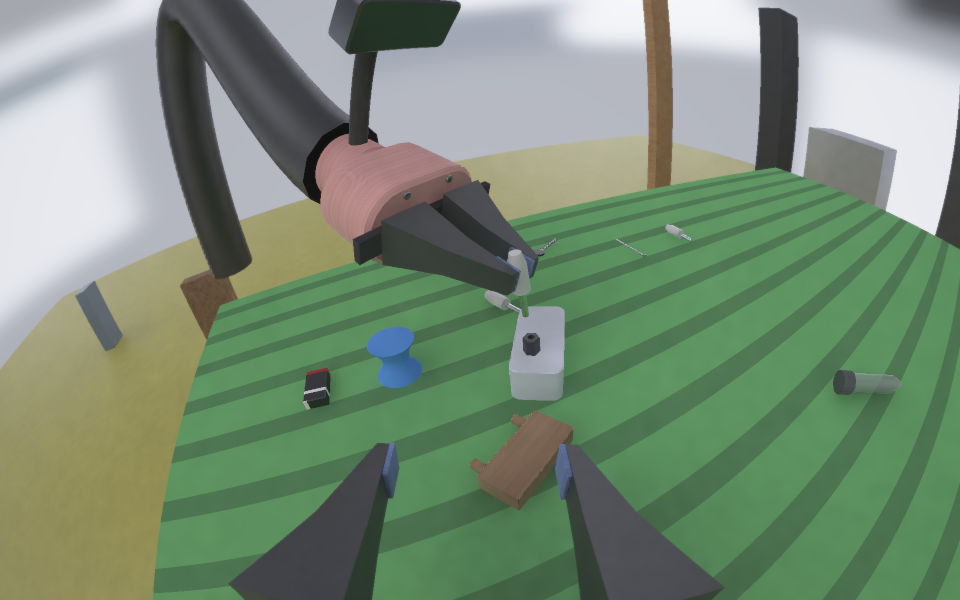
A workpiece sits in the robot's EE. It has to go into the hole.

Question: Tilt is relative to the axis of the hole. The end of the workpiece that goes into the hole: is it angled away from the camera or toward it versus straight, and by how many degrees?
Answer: Away from the camera, 3°

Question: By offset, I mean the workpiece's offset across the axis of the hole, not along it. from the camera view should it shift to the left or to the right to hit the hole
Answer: to the right

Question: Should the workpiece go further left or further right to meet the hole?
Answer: right

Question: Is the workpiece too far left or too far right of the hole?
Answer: left

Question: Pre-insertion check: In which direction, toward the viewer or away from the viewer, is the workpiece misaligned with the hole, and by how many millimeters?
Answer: Away from the viewer, 2 mm

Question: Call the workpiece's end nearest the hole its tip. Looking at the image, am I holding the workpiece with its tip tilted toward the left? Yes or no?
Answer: No

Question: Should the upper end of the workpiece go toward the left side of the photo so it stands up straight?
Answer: No

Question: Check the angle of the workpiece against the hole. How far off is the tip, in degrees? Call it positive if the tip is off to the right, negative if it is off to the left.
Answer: +5°
